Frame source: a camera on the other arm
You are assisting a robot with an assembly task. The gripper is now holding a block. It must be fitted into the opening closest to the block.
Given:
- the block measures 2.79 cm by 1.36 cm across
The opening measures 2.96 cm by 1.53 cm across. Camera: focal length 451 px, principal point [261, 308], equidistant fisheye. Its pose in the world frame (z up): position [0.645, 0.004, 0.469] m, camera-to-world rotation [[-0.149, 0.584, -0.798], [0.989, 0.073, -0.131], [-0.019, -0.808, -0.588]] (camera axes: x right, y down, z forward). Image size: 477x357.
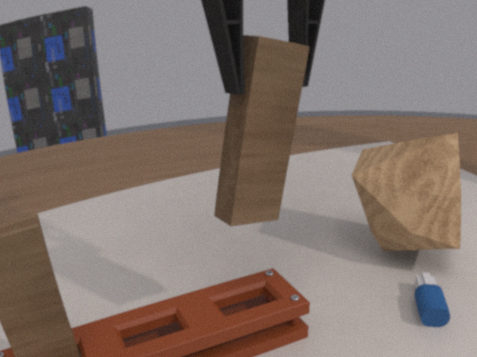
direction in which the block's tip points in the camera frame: [-0.15, 0.85, 0.51]
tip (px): [246, 218]

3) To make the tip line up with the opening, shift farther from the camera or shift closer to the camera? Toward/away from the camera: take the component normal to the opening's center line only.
closer

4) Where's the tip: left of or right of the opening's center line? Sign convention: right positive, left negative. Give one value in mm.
2
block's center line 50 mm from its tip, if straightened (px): [242, 113]
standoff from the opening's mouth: 42 mm
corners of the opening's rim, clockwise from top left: [213, 298], [264, 282], [278, 297], [225, 313]
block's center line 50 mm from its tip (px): [262, 113]
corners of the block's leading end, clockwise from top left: [213, 216], [260, 210], [278, 220], [230, 226]

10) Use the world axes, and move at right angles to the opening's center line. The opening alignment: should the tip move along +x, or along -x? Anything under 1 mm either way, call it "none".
+x

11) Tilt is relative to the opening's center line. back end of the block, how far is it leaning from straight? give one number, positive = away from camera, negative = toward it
+4.5°

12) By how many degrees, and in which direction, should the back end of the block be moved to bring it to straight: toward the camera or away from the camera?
4.5°, toward the camera

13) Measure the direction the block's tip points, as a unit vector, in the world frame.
[0.11, -0.15, -0.98]
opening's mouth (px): [245, 297]
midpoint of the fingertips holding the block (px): [268, 89]

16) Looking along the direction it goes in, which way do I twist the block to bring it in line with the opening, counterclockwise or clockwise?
Twist it 11.0° clockwise.

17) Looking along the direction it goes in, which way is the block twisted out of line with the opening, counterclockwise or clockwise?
It's twisted 11.0° counterclockwise out of line.
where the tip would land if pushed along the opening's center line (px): [249, 293]

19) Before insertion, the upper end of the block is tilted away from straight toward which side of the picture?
Right

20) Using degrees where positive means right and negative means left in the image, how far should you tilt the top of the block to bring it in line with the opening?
-10.0°
